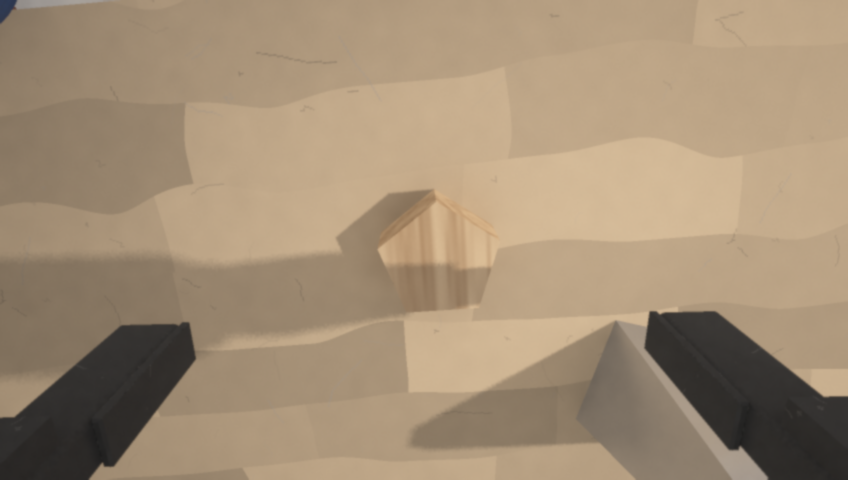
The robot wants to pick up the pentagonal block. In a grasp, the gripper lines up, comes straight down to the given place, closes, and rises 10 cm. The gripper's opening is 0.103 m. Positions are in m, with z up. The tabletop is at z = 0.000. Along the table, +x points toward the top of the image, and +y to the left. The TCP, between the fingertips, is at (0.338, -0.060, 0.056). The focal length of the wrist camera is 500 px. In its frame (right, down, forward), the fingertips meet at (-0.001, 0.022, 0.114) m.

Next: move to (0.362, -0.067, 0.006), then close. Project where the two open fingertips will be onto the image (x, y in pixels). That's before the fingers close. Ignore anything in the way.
(271, 188) and (607, 181)

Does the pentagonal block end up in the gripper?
No

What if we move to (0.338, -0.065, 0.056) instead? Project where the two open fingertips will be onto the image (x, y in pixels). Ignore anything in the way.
(213, 340) and (665, 329)

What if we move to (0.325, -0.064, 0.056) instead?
(219, 389) and (655, 378)
